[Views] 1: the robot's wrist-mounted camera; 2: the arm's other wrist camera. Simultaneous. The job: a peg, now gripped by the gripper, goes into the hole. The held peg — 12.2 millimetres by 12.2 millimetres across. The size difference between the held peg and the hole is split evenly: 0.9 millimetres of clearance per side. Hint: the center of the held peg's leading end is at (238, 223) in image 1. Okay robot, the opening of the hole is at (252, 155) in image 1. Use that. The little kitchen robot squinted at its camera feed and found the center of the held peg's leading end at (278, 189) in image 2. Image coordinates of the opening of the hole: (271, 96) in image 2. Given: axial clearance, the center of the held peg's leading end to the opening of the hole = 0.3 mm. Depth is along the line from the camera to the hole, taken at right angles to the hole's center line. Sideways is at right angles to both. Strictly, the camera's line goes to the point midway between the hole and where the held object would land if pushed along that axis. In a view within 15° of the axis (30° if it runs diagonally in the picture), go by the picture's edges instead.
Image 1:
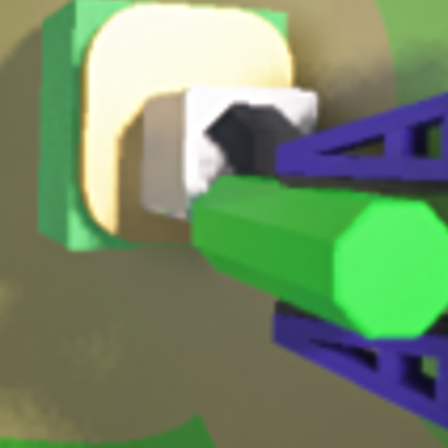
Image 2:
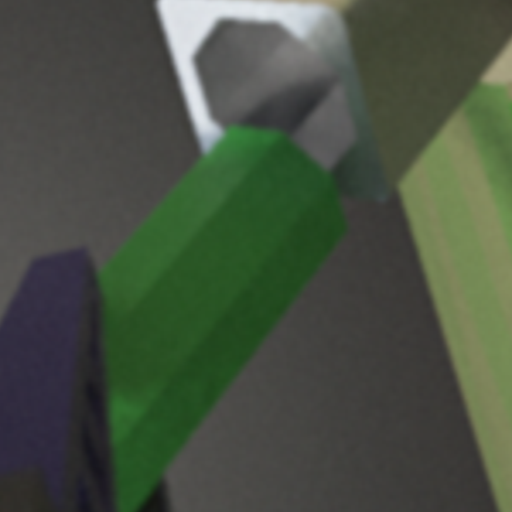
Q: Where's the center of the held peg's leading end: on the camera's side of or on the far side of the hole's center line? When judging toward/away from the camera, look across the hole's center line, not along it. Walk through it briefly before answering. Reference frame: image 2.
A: Image 2: tip at (278, 189), hole at (271, 96)
Image 1: tip at (238, 223), hole at (252, 155)
Let g be the gap along the axis, d the offset away from image 2's camera, and s the offset to the right in image 2
s ≈ 5.3 mm
In image 2 it looks 5.0 mm out along the axis: 0.74 g + 0.67 d - 0.02 s = 5.0
In image 1 it looks -1.3 mm out along the axis: 0.31 g - 0.68 d + 0.66 s = -1.3
Solving: g = 0.4 mm, d = 7.2 mm
=> far side
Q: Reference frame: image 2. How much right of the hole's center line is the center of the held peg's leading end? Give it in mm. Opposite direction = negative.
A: 5.3
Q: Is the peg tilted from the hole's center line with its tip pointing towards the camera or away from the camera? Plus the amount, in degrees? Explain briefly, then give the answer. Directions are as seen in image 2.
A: If it were straight, the peg would be seen about 50° from end-on
It's seen about 50° from end-on
Its tail end leans 50 - 50 = 0°
=> 0°
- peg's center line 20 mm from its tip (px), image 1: (293, 239)
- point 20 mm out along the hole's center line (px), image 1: (308, 158)
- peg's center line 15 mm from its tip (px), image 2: (179, 310)
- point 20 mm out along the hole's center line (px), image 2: (126, 250)
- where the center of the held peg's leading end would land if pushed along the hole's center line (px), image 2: (280, 188)
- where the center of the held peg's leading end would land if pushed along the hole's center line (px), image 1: (237, 223)
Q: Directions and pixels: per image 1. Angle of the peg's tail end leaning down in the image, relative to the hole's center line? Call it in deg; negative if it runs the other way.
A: 1
